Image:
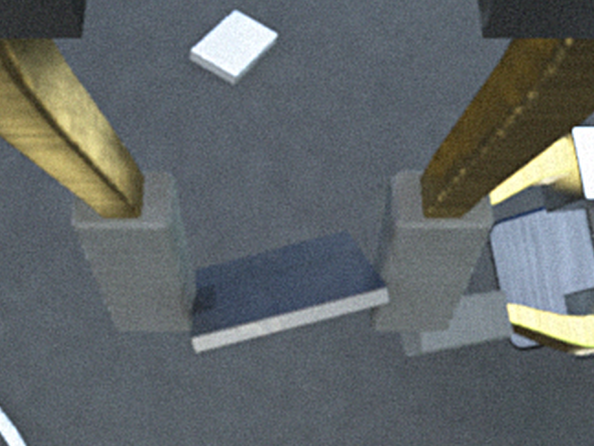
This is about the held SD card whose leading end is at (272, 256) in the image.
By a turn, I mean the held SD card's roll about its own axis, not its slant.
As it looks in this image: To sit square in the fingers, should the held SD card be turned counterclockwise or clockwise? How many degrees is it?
13.9 deg clockwise
